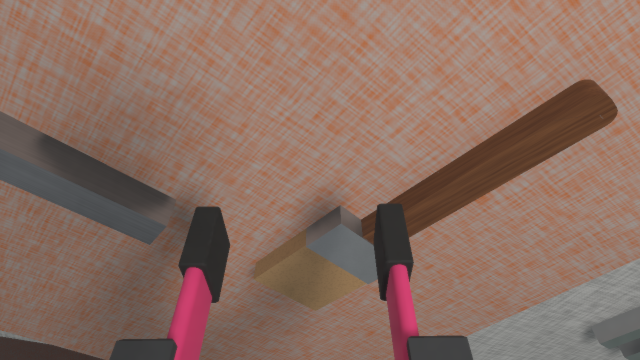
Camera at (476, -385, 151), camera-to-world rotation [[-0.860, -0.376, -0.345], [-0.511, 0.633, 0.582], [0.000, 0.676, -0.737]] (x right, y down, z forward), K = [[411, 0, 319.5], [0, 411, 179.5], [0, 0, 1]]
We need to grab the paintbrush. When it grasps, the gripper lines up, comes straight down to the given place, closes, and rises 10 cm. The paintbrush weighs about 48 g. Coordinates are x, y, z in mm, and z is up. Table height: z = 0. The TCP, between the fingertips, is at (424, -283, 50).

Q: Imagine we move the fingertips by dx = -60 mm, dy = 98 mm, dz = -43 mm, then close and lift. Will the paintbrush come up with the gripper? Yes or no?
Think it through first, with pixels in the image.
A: Open fingertips: (268, 294) and (354, 293)
Their height above the table: 7 mm
Way in: clear.
The fingers overlap it by 5 mm from their tips.
They meet a corner or a slope.
That's too steep for friction to hold.
Answer: No
